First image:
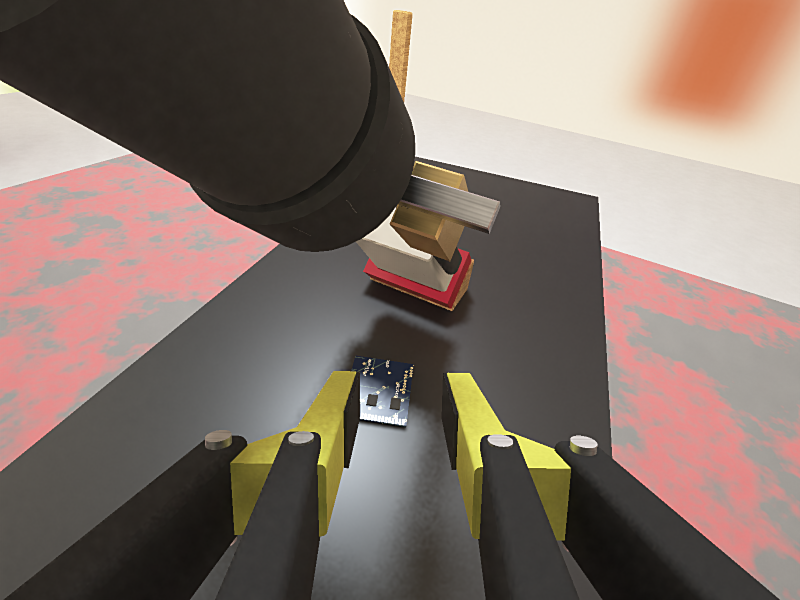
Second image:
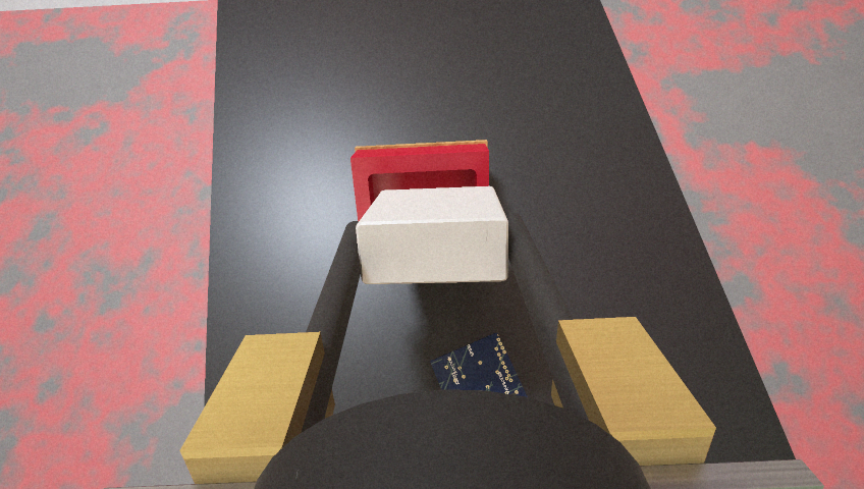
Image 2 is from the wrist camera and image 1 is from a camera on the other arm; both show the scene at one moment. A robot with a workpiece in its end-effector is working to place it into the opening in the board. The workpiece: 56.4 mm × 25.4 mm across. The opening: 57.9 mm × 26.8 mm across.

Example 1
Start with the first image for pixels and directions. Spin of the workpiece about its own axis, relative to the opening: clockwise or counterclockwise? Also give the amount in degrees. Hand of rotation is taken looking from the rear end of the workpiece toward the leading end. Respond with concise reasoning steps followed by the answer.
Across its leading end, its midline runs from (409, 278) to (423, 249)
Matched to the opening, that would run from (409, 278) to (423, 249)
So it's rolled about 0°
Final answer: 0°
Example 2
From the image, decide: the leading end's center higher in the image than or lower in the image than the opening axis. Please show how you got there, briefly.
Leading end at (416, 264), opening at (414, 264)
Gap along the axis ≈ 19.3 mm
Pushed straight in, it lands at (422, 271)
Its miss has a component of 7.7 px toward the bottom of the picture
Scale that way ≈ 1.26 px/mm
Offset = 7.7 / 1.26 = 6.1 mm
Final answer: lower
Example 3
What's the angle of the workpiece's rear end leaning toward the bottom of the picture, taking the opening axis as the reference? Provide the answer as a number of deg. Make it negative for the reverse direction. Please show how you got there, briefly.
Leading end at (416, 264)
30 mm back along its center line: (406, 247)
If it were straight, that would be at (406, 251)
The difference has a component of 3.6 px toward the top of the picture
At about 1.46 px/mm, that's 3.6 / 1.46 = 2.5 mm
Its rear end leans asin(2.5 / 30) = 5° that way, so its leading end points toward the bottom of the picture
Final answer: -5
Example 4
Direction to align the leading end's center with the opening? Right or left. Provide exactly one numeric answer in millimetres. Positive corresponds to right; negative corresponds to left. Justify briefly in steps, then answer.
Leading end at (416, 264), opening at (414, 264)
Gap along the axis ≈ 19.3 mm
Pushed straight in, it lands at (422, 271)
Its miss has a component of 7.3 px right
Scale that way ≈ 1.28 px/mm
Offset = 7.3 / 1.28 = 5.7 mm
Final answer: -5.7
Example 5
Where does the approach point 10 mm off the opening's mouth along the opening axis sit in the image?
(411, 260)
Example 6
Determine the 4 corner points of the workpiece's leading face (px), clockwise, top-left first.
(390, 238), (458, 261), (444, 291), (377, 266)
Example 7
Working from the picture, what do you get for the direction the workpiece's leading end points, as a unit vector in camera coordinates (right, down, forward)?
[0.25, 0.28, 0.93]
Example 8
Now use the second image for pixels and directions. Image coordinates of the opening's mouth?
(423, 195)
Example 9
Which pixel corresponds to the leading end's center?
(437, 212)
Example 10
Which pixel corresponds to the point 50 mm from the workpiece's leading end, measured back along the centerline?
(433, 245)
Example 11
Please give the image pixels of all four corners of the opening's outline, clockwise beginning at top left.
(367, 174), (476, 168), (477, 217), (372, 221)
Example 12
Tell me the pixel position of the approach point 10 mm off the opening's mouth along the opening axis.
(422, 201)
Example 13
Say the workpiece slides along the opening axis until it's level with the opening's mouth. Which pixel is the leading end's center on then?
(437, 201)
